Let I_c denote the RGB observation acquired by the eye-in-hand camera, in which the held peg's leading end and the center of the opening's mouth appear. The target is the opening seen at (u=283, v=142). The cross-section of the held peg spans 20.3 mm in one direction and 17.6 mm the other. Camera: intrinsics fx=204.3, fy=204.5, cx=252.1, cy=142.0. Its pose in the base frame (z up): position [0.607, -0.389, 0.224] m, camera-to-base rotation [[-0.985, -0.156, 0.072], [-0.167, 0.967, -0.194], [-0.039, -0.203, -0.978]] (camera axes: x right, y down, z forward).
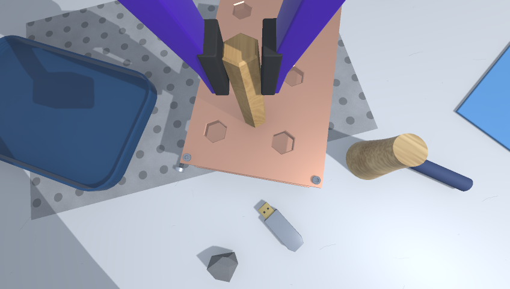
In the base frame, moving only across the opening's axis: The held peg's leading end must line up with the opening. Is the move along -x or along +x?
-x
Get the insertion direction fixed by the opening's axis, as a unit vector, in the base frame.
[0.00, 0.00, -1.00]
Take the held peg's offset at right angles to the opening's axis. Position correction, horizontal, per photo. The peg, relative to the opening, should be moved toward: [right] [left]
Right
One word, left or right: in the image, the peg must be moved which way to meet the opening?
right
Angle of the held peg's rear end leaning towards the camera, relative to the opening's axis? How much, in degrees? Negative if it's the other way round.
-4
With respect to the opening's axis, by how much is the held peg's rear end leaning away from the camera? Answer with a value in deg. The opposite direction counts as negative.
4
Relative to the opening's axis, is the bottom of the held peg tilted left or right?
right
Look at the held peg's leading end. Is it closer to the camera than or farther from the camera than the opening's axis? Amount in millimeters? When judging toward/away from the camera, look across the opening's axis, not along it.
farther, 17.8 mm
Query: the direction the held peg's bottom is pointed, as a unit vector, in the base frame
[-0.08, 0.07, -0.99]
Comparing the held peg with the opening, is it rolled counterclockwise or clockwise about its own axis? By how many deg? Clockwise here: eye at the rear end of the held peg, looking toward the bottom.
counterclockwise, 10°
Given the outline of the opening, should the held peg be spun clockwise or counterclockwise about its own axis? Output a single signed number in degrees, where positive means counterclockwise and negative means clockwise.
-10
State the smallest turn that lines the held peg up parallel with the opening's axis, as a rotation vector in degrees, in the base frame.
[-4, -5, 0]
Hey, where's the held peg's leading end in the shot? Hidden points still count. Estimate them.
(255, 117)
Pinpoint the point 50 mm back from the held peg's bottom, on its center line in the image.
(248, 87)
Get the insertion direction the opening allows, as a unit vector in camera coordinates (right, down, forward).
[0.04, 0.20, 0.98]
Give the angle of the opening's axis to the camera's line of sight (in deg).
13°
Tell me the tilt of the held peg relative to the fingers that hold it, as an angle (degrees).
7°
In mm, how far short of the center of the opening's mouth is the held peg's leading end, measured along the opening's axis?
Unclear when looking along the axis: roughly 0 to 13 mm. A look from the side would help.
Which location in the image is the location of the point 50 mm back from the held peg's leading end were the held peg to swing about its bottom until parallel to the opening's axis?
(253, 92)
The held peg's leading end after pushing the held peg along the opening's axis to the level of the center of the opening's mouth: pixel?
(255, 118)
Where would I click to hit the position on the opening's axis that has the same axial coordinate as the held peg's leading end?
(283, 141)
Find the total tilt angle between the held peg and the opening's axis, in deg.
6°
